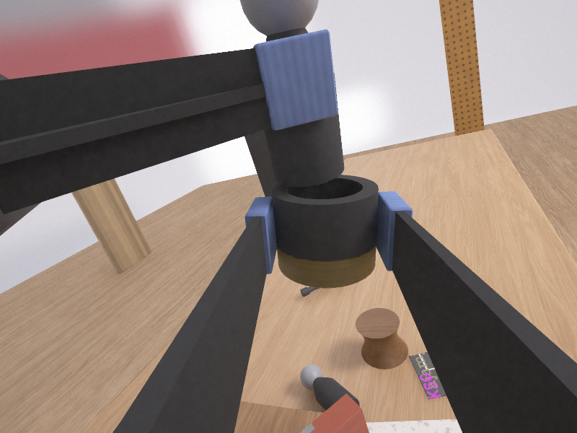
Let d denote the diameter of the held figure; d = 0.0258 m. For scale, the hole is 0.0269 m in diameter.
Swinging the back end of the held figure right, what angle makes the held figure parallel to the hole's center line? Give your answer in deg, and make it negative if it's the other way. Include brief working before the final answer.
Leading end at (309, 173)
50 mm back along its center line: (283, 14)
If it were straight, that would be at (302, 15)
The difference has a component of 18.2 px left
At about 3.32 px/mm, that's 18.2 / 3.32 = 5.5 mm
Its back end leans asin(5.5 / 50) = 6° that way, so its leading end points right
=> +6

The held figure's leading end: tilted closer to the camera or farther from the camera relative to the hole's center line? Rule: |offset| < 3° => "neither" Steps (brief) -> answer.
If it were straight, the held figure would be seen about 76° from end-on
It's seen about 69° from end-on
Its back end leans 76 - 69 = 7° closer to the camera, so its leading end points farther from the camera
=> Farther

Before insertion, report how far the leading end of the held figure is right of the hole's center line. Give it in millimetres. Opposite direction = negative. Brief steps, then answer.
Leading end at (309, 173), hole at (324, 187)
Gap along the axis ≈ 3.9 mm
Pushed straight in, it lands at (309, 183)
Its miss has a component of 14.2 px left
Scale that way ≈ 2.75 px/mm
Offset = 14.2 / 2.75 = 5.2 mm
=> -5.2

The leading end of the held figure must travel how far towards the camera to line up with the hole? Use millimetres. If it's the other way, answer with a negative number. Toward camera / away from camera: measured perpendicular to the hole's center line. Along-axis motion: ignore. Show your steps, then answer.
Leading end at (309, 173), hole at (324, 187)
Gap along the axis ≈ 3.9 mm
Pushed straight in, it lands at (309, 183)
Its miss has a component of 4.2 px farther from the camera
Scale that way ≈ 0.75 px/mm
Offset = 4.2 / 0.75 = 5.6 mm
=> +5.6
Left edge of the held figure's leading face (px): (276, 178)
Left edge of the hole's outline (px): (286, 188)
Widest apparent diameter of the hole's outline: 76 px
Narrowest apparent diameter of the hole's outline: 21 px
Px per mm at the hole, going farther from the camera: 0.8
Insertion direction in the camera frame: [0.07, 0.93, 0.36]
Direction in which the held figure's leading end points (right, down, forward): [0.18, 0.86, 0.47]
